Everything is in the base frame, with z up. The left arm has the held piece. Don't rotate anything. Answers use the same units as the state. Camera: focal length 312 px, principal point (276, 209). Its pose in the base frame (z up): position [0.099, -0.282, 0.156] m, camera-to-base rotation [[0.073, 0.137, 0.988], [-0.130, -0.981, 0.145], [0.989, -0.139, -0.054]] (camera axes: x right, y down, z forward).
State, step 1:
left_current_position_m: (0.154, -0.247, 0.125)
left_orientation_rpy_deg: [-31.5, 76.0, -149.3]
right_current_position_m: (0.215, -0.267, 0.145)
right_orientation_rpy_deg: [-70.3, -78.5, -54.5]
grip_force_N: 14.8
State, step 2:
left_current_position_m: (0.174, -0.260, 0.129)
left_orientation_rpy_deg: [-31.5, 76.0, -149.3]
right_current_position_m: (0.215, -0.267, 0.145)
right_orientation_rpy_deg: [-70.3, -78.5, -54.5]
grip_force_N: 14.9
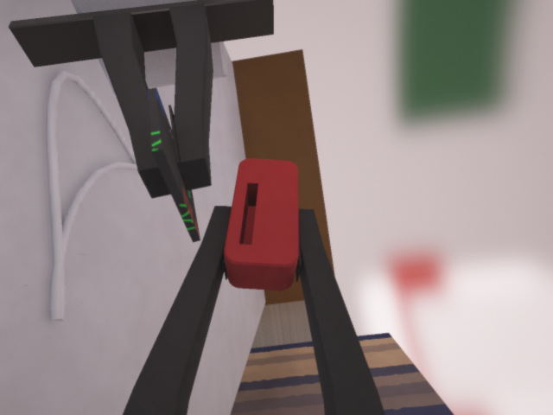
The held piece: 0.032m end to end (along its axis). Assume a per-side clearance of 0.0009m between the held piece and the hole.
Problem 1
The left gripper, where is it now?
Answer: (0.174, -0.260, 0.129)
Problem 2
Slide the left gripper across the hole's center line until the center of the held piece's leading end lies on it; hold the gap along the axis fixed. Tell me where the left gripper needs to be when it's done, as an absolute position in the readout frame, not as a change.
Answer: (0.179, -0.257, 0.146)
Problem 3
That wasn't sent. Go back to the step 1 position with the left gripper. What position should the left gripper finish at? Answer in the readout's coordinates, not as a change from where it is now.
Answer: (0.154, -0.247, 0.125)
